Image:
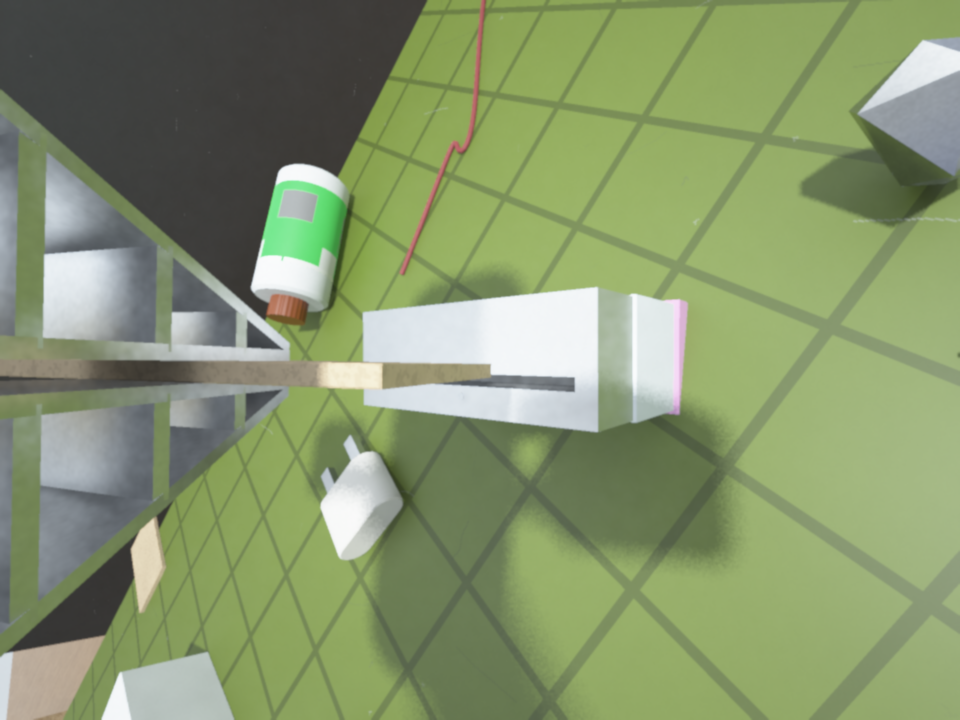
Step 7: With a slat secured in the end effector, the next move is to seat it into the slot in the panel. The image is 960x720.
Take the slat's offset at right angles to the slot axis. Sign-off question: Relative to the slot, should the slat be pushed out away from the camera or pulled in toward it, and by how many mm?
In toward the camera, 5.2 mm

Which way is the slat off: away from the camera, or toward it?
away

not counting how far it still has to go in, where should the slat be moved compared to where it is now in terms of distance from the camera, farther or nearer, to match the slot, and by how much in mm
nearer, 5.2 mm

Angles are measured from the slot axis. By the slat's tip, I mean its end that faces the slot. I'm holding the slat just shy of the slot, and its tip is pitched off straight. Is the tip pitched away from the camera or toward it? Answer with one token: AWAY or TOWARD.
AWAY

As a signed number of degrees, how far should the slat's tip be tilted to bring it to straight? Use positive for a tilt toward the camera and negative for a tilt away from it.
+23°

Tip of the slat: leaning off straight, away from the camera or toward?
Away

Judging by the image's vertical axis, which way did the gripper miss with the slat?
Up
